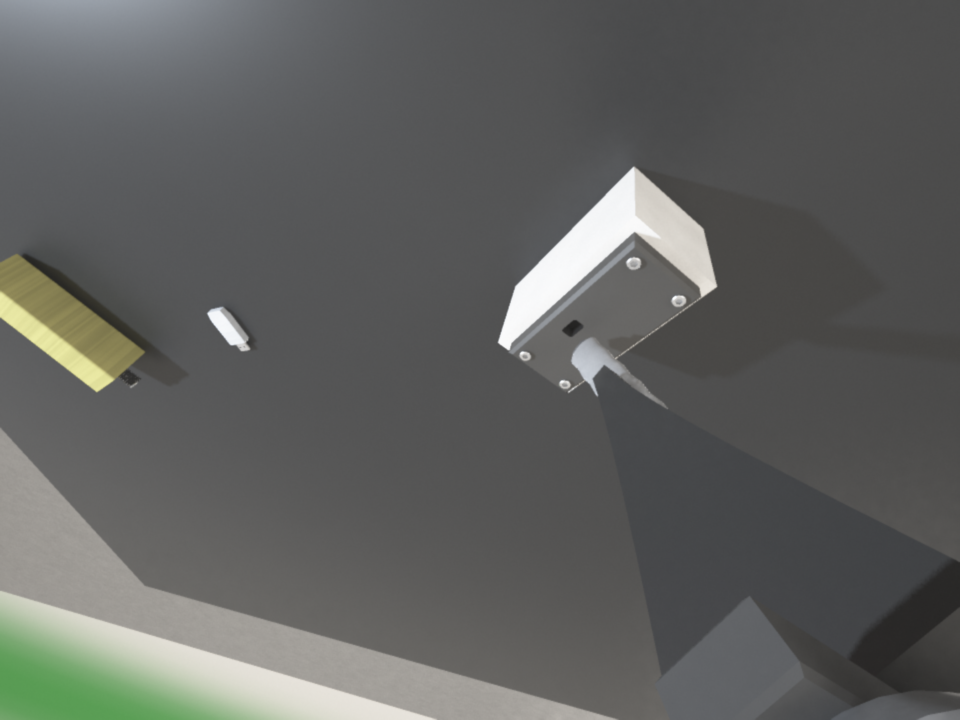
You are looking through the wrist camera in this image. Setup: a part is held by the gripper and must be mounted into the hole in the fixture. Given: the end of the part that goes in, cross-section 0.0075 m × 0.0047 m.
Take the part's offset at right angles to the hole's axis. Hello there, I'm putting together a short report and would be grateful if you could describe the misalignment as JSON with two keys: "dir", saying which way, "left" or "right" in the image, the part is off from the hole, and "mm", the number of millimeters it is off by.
{"dir": "right", "mm": 3.7}
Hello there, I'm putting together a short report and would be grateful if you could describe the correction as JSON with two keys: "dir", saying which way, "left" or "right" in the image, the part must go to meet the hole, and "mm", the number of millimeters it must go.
{"dir": "left", "mm": 3.7}
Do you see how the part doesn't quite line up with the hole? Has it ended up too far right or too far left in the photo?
It's ended up too far right.
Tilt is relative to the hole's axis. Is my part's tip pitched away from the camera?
Yes.
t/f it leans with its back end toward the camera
true
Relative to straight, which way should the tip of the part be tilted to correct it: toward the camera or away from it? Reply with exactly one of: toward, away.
toward
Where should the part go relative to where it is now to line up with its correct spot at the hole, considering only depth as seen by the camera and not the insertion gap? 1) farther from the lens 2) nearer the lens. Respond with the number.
2
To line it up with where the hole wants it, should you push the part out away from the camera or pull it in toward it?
Pull in
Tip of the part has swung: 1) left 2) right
1
